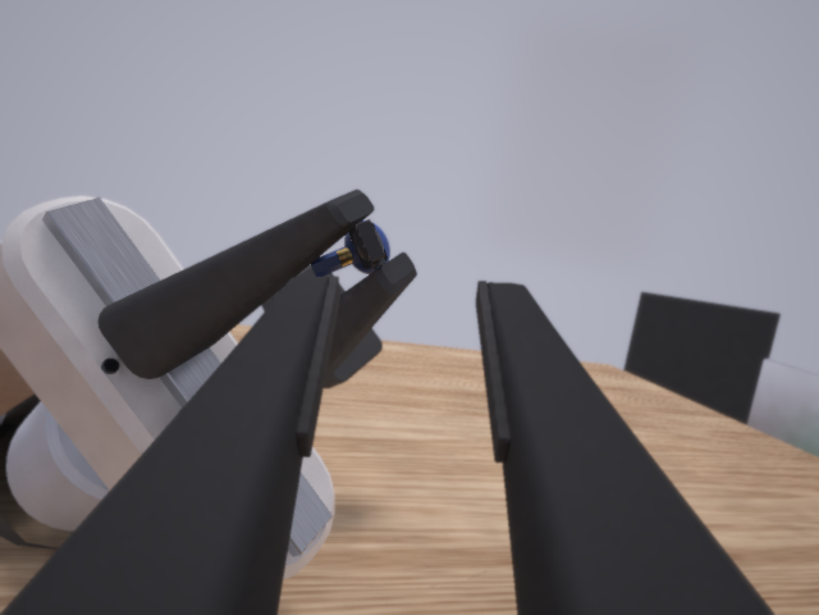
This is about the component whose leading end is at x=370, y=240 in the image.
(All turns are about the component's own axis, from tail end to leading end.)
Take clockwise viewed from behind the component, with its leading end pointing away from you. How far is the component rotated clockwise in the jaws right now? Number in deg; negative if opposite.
-12

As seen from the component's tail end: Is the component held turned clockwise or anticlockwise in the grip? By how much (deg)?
Anticlockwise, 12°
